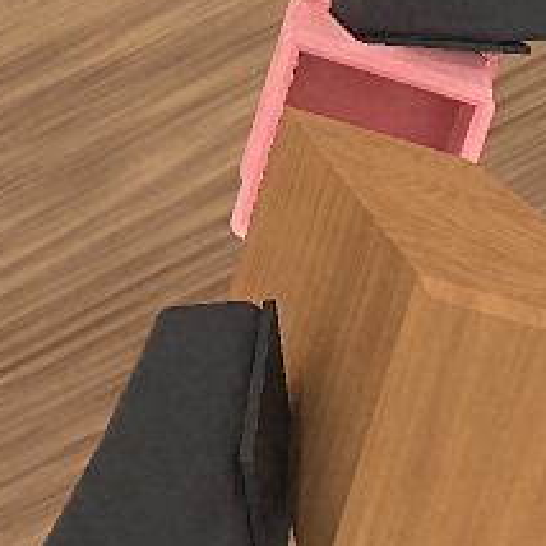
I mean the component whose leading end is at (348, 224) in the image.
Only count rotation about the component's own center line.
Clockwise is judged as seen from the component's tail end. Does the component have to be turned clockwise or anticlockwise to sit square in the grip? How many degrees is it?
anticlockwise, 22 deg
